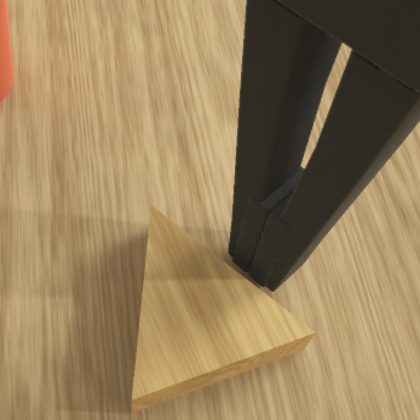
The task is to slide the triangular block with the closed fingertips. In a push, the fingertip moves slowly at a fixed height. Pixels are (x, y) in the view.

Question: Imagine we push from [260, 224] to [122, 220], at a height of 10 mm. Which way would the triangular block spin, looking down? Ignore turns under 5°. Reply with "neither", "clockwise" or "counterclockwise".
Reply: counterclockwise
